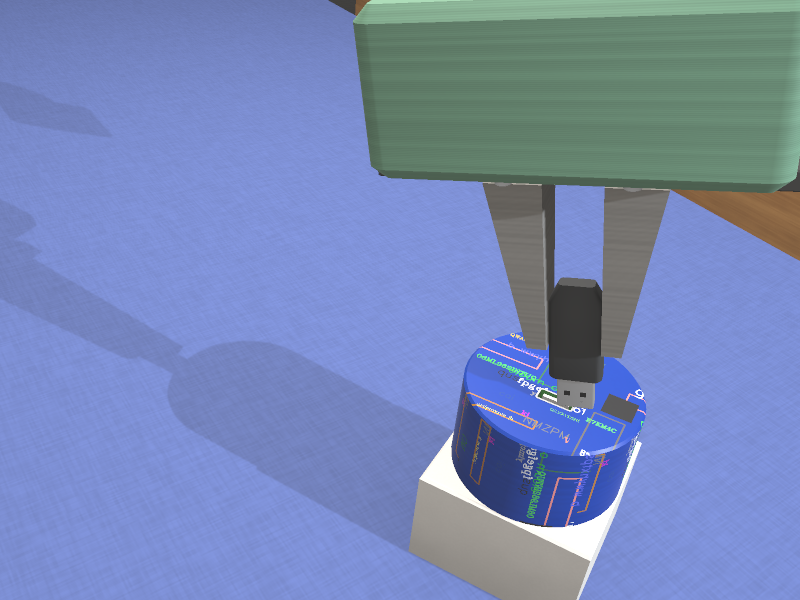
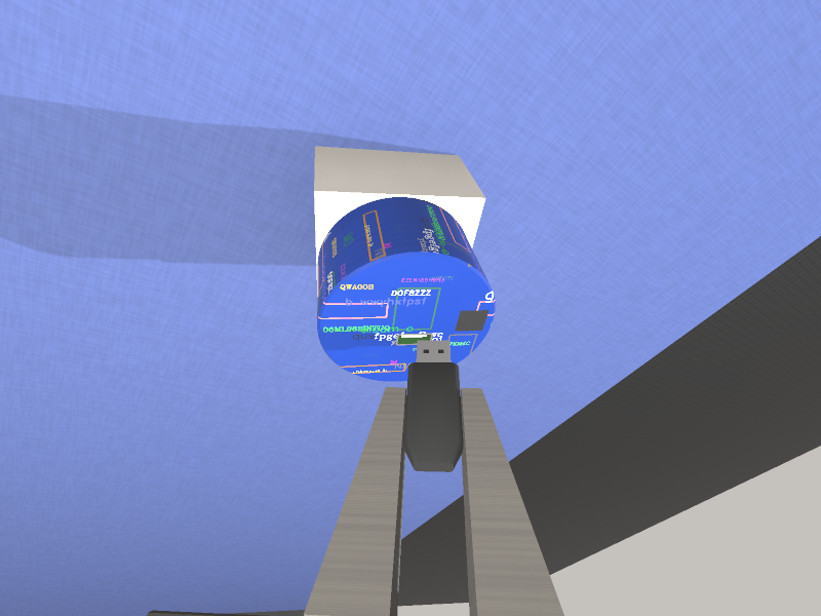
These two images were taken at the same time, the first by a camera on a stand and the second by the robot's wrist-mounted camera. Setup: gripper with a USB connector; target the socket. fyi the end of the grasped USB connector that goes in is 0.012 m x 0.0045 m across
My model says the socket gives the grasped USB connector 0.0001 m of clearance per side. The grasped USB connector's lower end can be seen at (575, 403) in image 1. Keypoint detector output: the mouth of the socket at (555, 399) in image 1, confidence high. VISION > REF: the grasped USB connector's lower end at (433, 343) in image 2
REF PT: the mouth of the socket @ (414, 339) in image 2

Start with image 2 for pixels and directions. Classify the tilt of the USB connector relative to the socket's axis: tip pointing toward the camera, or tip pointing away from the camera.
away
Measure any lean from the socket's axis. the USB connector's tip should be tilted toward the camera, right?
yes
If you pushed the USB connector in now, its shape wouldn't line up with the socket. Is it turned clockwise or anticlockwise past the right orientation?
It's turned anticlockwise past it.
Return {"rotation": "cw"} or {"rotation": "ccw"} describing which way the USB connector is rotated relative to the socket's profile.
{"rotation": "ccw"}
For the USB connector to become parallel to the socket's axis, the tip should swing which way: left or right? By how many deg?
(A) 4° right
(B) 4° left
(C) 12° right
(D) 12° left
D
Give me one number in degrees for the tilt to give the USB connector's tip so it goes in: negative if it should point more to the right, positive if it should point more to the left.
+12°
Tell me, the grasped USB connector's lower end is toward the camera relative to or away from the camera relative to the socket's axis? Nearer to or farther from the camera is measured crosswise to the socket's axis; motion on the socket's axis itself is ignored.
away
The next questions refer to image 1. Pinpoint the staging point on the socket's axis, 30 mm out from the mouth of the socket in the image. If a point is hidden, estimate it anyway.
(574, 331)
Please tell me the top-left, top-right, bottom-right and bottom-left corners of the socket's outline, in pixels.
(541, 389), (574, 402), (570, 410), (537, 396)
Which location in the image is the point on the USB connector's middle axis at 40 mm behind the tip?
(577, 302)
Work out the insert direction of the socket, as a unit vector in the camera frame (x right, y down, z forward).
[-0.09, 0.81, 0.58]
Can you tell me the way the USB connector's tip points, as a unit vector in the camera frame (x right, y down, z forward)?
[0.10, 0.86, 0.50]
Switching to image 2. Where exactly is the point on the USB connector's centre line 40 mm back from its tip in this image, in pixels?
(433, 443)
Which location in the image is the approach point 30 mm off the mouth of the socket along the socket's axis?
(430, 408)
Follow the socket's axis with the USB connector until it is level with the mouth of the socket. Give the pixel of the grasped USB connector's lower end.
(432, 339)
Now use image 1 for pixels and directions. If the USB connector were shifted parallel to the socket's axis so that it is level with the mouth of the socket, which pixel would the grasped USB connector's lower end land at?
(574, 408)
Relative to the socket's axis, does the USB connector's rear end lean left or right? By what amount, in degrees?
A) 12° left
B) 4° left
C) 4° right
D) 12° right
A
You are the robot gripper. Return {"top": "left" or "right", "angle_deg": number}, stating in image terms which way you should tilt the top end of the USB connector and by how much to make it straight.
{"top": "right", "angle_deg": 12}
